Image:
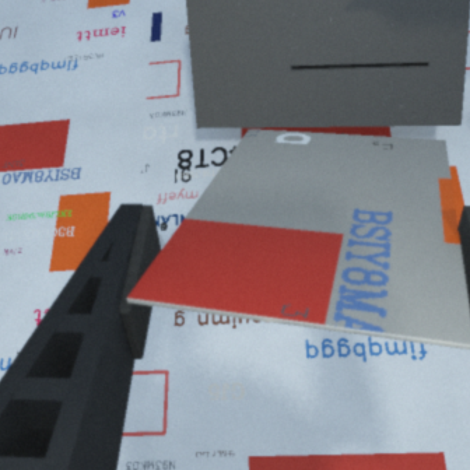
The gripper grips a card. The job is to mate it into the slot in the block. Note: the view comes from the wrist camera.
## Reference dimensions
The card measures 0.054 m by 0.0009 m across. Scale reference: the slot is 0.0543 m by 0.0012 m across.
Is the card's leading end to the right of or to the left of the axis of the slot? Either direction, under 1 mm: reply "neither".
left

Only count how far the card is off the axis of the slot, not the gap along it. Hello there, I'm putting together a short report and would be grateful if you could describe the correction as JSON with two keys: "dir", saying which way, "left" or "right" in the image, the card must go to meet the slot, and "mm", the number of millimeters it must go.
{"dir": "right", "mm": 7.7}

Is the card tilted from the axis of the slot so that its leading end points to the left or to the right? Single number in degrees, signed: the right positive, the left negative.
7

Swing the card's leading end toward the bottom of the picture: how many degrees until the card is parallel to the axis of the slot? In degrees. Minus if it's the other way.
1

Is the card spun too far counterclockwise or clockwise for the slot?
Clockwise

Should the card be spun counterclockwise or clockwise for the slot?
Counterclockwise

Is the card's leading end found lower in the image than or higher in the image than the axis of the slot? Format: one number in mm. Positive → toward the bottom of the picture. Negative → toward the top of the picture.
0.4

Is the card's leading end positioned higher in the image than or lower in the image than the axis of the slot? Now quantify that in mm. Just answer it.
lower, 0.4 mm
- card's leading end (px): (343, 135)
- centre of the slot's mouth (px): (358, 66)
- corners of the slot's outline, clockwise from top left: (294, 66), (425, 62), (425, 65), (294, 69)
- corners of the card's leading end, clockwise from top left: (253, 129), (440, 139), (439, 142), (253, 132)
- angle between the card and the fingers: 22°
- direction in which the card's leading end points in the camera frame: [0.26, -0.37, 0.89]
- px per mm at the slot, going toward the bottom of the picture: 2.4

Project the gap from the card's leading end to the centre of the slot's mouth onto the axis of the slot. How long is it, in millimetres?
Can't tell exactly from nearly end-on: roughly 78 to 105 mm. A look from the side would settle it.
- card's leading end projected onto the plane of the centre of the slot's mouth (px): (339, 66)
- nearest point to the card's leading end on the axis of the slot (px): (371, 135)
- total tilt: 7°
